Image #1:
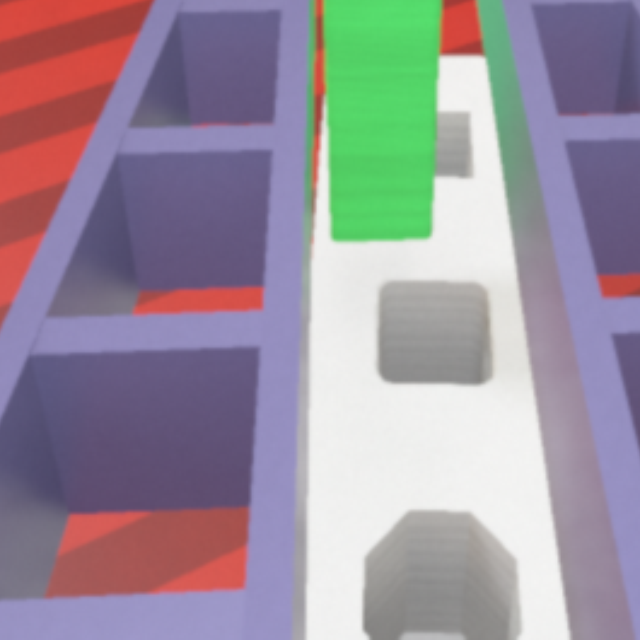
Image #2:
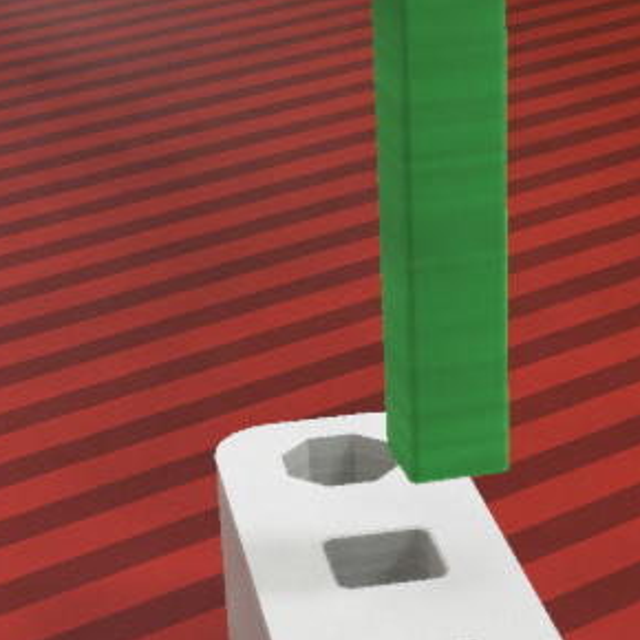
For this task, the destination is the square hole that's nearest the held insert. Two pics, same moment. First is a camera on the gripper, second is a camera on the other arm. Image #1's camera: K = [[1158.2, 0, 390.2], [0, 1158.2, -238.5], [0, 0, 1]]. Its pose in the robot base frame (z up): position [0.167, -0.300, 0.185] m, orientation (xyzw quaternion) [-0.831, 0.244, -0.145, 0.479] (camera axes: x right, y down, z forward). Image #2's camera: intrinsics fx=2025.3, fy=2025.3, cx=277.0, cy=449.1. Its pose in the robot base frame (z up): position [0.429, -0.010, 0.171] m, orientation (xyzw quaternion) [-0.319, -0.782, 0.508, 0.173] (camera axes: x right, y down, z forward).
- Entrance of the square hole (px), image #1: [434, 328]
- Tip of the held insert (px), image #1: [379, 198]
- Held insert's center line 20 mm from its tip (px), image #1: [380, 103]
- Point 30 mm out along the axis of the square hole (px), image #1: [440, 196]
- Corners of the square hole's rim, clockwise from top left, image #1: [379, 278], [487, 279], [494, 383], [377, 381]
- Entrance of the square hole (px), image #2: [383, 556]
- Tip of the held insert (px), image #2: [446, 456]
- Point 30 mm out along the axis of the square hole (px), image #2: [377, 380]
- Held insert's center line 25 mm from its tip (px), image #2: [443, 300]
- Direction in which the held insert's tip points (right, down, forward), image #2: [0.05, 0.90, 0.43]
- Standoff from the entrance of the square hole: 20 mm
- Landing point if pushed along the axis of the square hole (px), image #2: [449, 572]
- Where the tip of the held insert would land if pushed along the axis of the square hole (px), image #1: [379, 282]
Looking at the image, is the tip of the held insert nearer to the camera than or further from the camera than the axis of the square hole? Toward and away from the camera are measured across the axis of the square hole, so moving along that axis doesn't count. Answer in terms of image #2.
Nearer
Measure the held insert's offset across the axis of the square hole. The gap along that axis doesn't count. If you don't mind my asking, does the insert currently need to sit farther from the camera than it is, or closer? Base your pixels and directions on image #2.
farther
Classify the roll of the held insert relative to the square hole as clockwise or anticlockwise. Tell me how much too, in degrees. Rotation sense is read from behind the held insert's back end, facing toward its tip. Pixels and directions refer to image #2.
3 degrees anticlockwise
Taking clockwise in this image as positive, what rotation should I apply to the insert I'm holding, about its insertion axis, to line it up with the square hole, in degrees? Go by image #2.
+3°
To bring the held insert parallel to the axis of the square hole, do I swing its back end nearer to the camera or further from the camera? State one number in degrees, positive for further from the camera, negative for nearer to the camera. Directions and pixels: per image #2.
0
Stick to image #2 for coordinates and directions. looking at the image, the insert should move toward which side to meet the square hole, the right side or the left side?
the left side
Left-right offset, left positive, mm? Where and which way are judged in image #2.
-10 mm
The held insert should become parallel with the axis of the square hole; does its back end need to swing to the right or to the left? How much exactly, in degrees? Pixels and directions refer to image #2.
0 degrees
